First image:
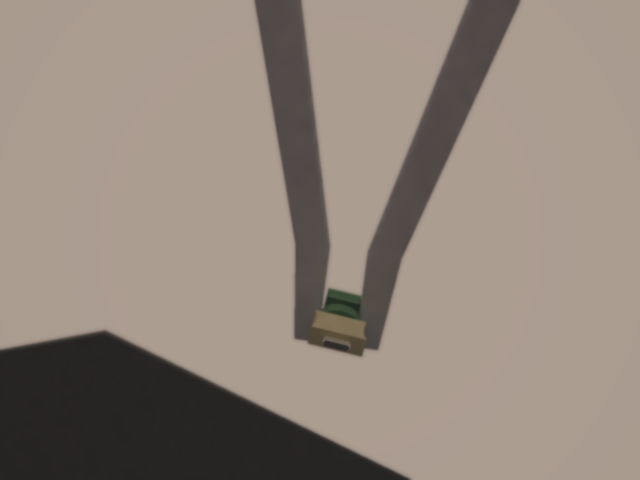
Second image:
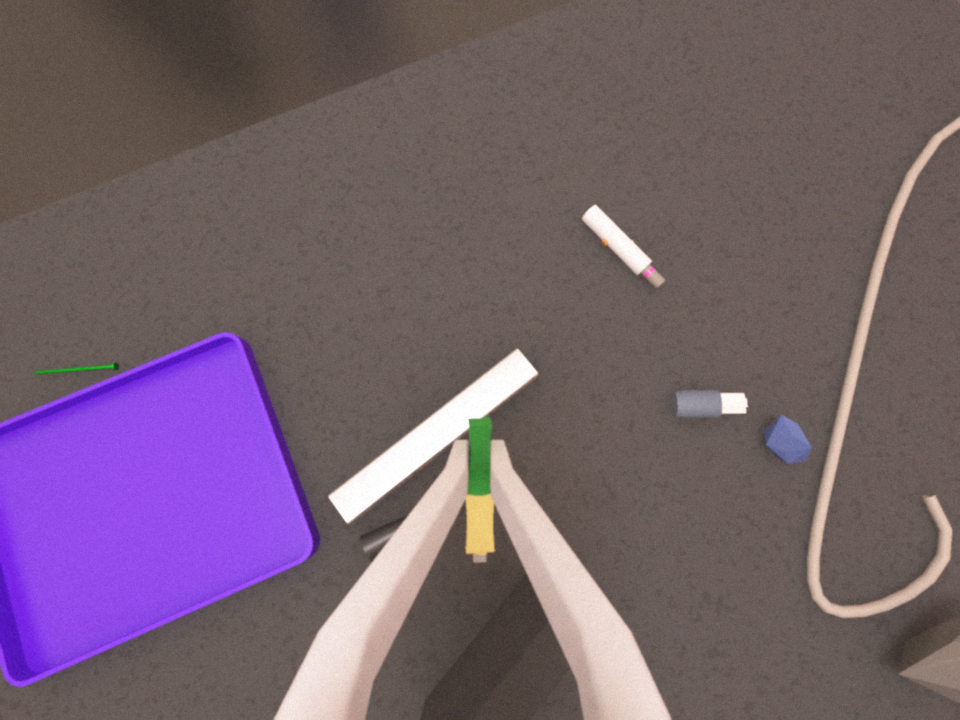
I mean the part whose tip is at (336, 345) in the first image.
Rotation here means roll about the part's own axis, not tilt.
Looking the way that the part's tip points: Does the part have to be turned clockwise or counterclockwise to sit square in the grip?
clockwise
